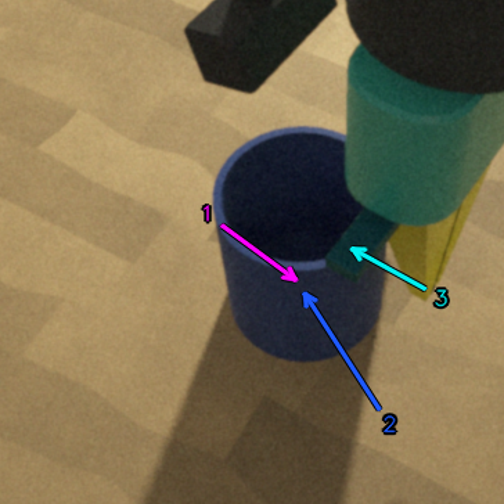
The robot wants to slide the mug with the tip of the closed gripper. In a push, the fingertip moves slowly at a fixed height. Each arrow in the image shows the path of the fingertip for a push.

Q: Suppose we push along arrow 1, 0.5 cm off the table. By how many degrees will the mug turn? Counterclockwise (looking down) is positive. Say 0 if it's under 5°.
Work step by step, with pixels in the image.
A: The push goes from [222, 225] to [295, 279].
In the image, it goes mostly right.
The center of mass is at [313, 245]. Projected to the push's height, it's at [314, 278].
The push's line passes below the center of mass.
Pushing right, below the center of mass, turns it counterclockwise.
Answer: 12
